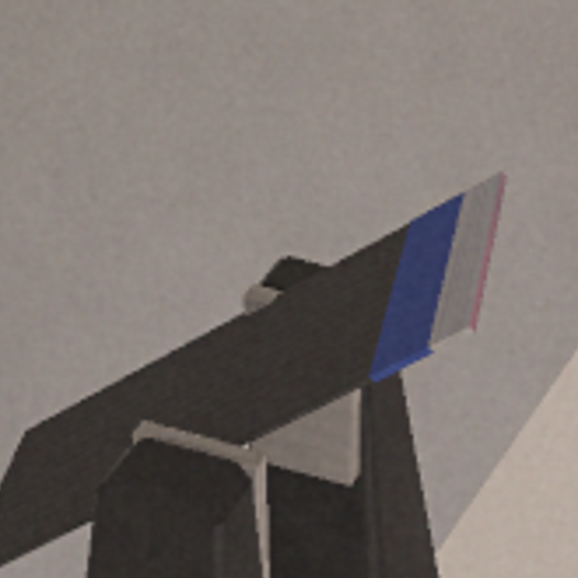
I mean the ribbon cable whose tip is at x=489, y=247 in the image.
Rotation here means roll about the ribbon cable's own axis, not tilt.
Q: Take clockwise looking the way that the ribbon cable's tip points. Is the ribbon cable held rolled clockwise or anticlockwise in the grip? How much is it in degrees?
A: clockwise, 12°
